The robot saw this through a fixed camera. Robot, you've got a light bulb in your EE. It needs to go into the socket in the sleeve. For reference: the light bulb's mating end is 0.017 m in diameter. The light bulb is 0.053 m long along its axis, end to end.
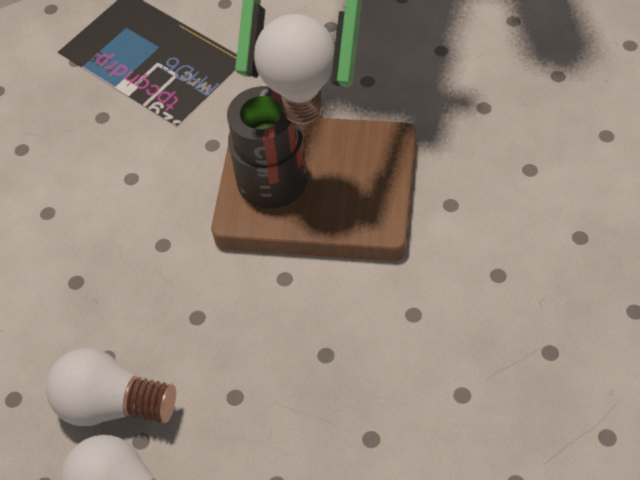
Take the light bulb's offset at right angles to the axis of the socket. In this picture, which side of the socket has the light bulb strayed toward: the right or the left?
It has strayed toward the right.
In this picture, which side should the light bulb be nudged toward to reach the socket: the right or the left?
It should be nudged toward the left.
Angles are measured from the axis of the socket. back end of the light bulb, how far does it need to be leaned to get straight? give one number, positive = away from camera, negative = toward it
+4°
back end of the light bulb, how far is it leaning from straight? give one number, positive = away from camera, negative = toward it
-4°
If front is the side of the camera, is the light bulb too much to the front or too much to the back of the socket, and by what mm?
Too much to the front, 2.9 mm.
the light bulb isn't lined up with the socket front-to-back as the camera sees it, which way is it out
forward, toward the camera
